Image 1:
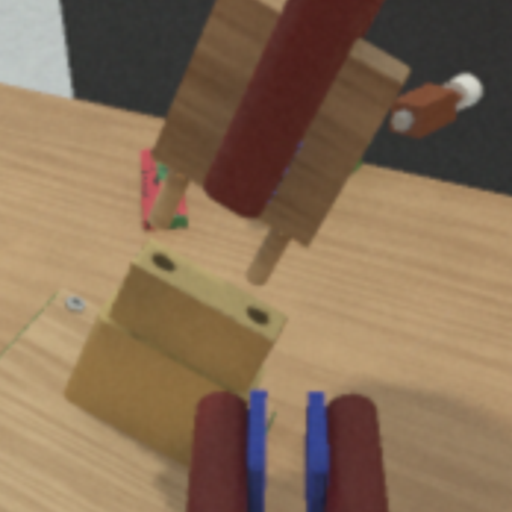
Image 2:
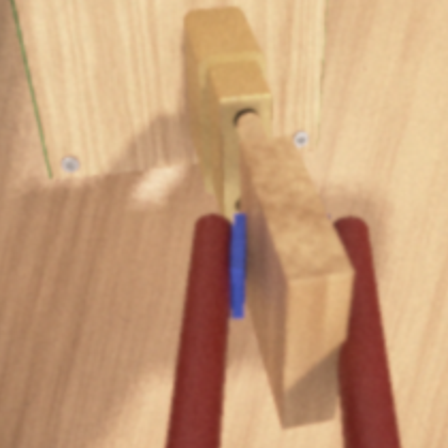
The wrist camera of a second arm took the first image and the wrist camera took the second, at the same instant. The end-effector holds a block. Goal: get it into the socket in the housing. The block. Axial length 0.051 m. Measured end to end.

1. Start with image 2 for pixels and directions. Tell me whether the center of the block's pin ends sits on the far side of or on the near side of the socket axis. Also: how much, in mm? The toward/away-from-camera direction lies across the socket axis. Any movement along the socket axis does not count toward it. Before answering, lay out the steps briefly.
Image 2: tip at x=248, y=168, socket at x=247, y=165
Image 1: tip at x=206, y=252, socket at x=212, y=288
Let g be the gap along the axis, d the offset away from image 2's camera, and s the offset to the right in image 2
s ≈ 0.1 mm
In image 2 it looks 0.8 mm out along the axis: 0.59 g + 0.8 d = 0.8
In image 1 it looks 5.8 mm out along the axis: 0.83 g + 0.12 d + 0.54 s = 5.8
Solving: g = 7.6 mm, d = -4.6 mm
So: 4.6 mm to the near side

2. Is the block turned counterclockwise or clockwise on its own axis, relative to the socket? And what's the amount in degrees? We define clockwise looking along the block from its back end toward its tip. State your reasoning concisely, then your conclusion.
Across its tip, its midline runs from x=237, y=170 to x=259, y=167
Matched to the socket, that would run from x=237, y=170 to x=259, y=167
So it's rolled about 0°
So: 0°
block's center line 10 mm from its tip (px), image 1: x=225, y=213
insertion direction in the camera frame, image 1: [-0.43, 0.68, 0.60]
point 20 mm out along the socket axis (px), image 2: x=266, y=222
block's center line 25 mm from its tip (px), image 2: x=276, y=247
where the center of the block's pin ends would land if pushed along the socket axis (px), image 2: x=241, y=148
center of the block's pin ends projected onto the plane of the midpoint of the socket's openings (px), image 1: x=192, y=280

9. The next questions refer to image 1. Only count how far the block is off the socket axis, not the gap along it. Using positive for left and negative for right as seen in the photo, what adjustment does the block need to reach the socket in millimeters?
-4.5 mm

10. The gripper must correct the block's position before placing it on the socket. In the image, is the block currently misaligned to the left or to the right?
To the left
